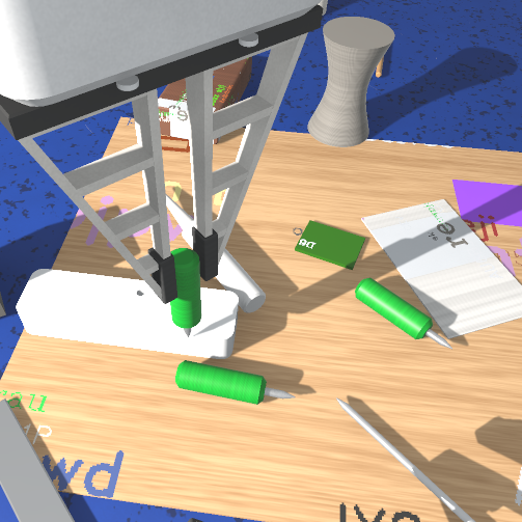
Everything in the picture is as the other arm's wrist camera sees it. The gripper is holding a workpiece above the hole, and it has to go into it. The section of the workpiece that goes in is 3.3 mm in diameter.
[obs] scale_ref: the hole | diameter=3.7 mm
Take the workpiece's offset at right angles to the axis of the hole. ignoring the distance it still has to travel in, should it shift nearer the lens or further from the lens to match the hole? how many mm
further from the lens, 28.3 mm
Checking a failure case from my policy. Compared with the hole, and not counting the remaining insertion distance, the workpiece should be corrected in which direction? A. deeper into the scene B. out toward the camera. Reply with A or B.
A
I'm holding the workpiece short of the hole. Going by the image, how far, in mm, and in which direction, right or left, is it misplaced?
18.7 mm, right
